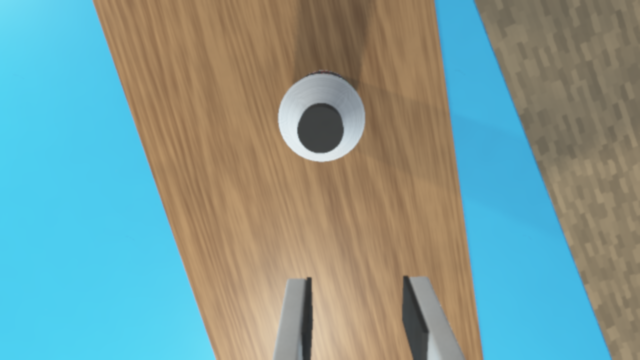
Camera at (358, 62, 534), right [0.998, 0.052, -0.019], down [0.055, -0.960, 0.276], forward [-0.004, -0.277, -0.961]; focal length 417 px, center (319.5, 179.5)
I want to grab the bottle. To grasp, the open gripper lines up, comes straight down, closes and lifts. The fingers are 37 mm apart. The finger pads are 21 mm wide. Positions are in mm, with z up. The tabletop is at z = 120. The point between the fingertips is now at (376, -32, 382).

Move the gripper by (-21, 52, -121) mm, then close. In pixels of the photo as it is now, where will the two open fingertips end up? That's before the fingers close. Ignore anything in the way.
(291, 126) and (347, 125)

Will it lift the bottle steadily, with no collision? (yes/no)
yes

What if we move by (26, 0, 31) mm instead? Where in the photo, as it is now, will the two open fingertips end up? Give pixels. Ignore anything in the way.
(385, 352) and (494, 351)

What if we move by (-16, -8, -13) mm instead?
(277, 296) and (359, 295)

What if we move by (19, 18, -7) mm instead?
(361, 254) and (451, 253)

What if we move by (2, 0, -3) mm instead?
(318, 295) and (407, 294)
